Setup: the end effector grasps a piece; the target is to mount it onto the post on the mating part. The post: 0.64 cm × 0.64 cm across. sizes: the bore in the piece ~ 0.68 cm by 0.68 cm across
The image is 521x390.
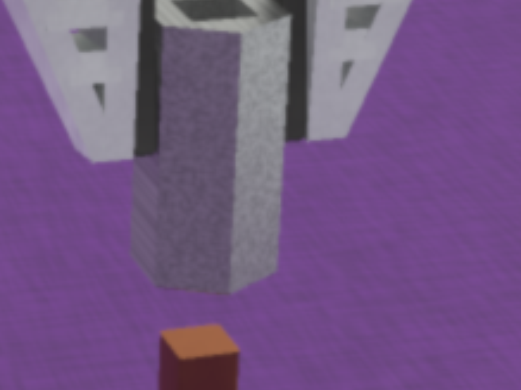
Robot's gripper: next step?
It's lined up and straight, so push it straight on.
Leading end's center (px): (202, 265)
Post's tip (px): (199, 341)
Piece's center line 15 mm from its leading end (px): (209, 122)
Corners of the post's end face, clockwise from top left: (158, 330), (218, 323), (241, 351), (180, 359)
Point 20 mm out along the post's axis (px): (207, 153)
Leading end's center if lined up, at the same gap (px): (202, 265)
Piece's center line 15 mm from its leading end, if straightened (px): (209, 122)
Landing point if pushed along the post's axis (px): (199, 341)
